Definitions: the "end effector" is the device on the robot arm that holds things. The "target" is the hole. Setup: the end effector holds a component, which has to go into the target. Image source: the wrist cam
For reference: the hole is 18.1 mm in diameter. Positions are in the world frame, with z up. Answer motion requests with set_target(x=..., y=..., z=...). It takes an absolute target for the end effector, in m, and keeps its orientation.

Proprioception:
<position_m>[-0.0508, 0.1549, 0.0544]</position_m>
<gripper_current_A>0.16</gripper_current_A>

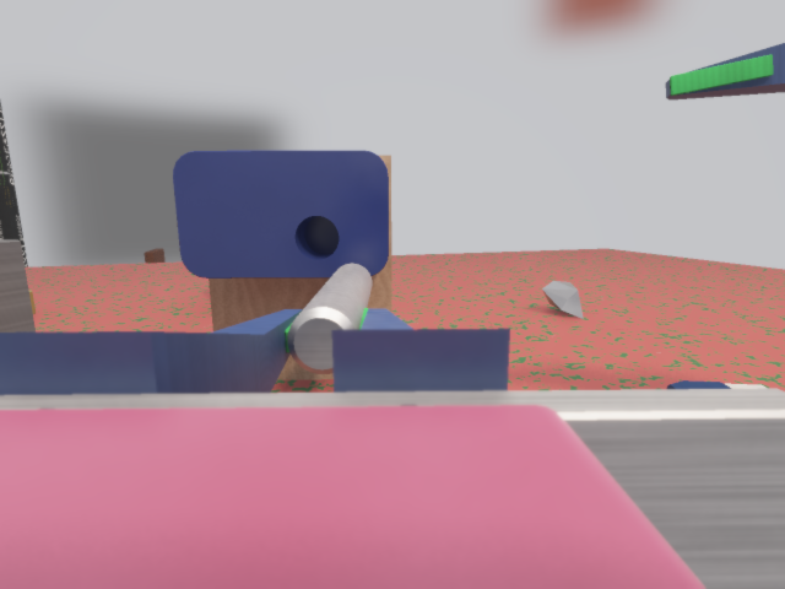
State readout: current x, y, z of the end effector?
[-0.0508, 0.1549, 0.0544]
